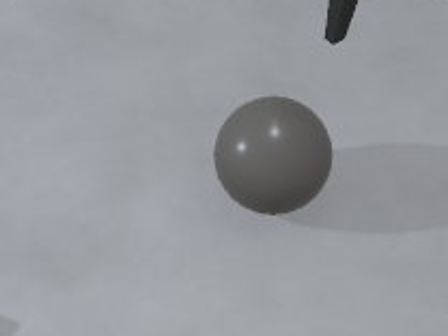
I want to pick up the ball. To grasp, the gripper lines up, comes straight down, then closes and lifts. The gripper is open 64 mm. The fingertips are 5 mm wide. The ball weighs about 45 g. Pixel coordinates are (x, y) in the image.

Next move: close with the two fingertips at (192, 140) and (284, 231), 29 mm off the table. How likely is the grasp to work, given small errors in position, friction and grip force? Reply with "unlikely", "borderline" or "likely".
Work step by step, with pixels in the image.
Way in: clear.
The fingers overlap it by 9 mm from their tips.
They only catch its edge, so the first finger pushes it aside.
Answer: unlikely
